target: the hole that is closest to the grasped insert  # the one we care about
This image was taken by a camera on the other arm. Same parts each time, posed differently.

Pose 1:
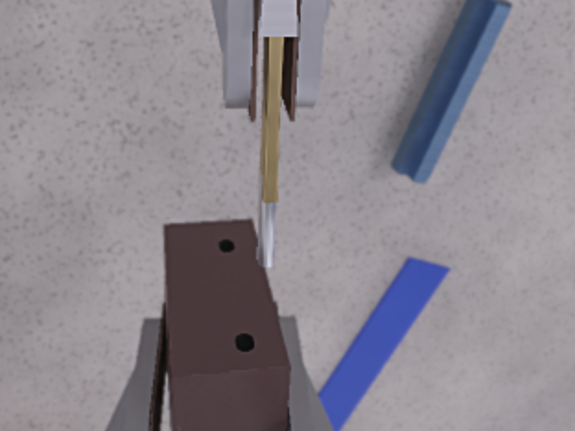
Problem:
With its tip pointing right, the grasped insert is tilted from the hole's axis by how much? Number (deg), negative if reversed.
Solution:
0
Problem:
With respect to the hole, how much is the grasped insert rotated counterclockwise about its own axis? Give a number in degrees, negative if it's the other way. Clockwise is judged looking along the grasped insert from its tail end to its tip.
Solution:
-3
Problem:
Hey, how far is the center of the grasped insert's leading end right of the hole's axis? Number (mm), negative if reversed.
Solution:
+2.7
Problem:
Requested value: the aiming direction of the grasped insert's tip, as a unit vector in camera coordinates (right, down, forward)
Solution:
[-0.04, 0.93, 0.36]

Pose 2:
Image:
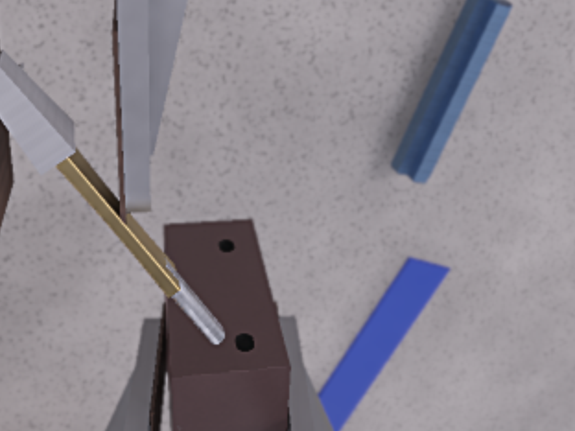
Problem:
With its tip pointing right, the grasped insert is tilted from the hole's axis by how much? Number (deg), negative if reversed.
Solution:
+33
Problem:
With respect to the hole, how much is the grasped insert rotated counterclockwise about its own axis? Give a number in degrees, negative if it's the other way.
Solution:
+6
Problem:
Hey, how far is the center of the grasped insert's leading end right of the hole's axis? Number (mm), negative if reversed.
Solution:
-4.1
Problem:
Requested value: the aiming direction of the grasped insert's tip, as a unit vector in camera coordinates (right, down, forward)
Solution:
[0.50, 0.77, 0.40]

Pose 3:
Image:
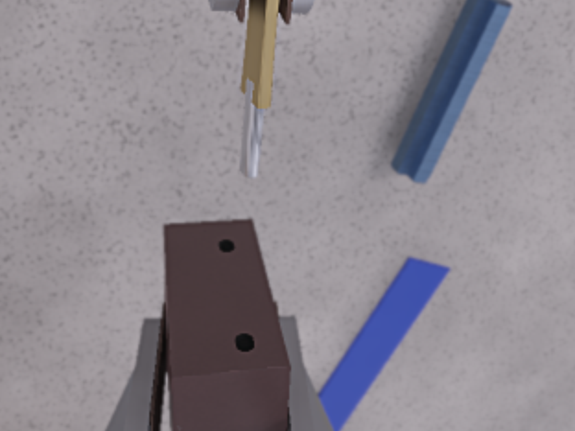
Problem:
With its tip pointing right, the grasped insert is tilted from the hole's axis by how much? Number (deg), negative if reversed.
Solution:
-3
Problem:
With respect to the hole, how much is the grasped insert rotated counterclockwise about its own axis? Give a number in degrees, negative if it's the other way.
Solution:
+15
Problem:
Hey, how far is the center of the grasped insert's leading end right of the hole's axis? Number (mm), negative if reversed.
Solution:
-0.2
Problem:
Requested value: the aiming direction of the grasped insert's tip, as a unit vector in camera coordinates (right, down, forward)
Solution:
[-0.10, 0.92, 0.39]

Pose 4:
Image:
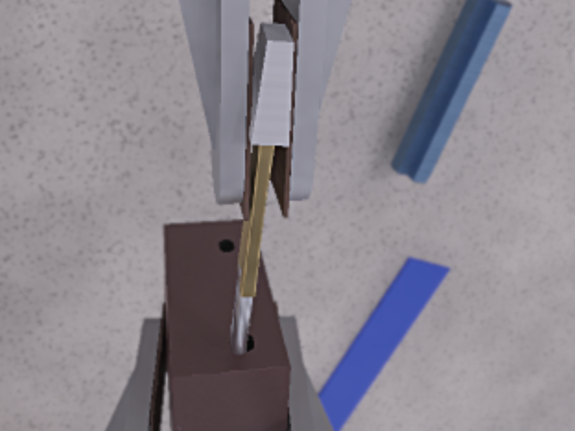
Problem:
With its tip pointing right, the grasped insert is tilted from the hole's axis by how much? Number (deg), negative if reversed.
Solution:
-4
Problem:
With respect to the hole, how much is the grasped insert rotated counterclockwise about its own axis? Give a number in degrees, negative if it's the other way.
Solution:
-2
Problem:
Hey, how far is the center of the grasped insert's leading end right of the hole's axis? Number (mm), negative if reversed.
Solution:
-1.0
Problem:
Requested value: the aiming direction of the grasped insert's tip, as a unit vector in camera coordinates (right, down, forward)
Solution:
[-0.12, 0.92, 0.38]

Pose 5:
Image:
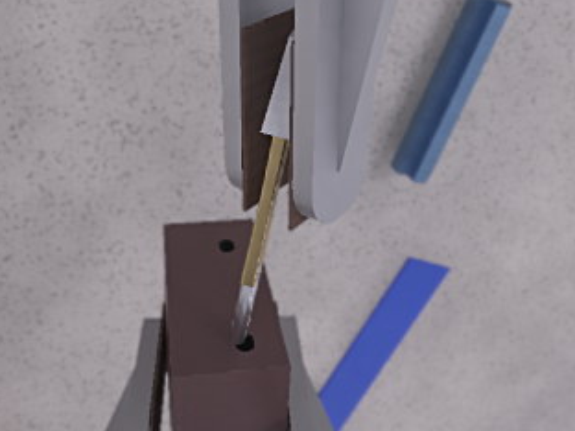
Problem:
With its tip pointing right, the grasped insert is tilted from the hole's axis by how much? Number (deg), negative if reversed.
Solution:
-9
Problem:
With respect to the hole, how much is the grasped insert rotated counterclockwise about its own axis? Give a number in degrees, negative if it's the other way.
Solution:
-21
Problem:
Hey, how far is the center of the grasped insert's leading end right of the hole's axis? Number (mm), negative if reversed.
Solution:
-1.1
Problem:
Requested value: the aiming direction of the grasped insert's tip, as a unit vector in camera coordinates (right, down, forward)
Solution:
[-0.20, 0.92, 0.35]
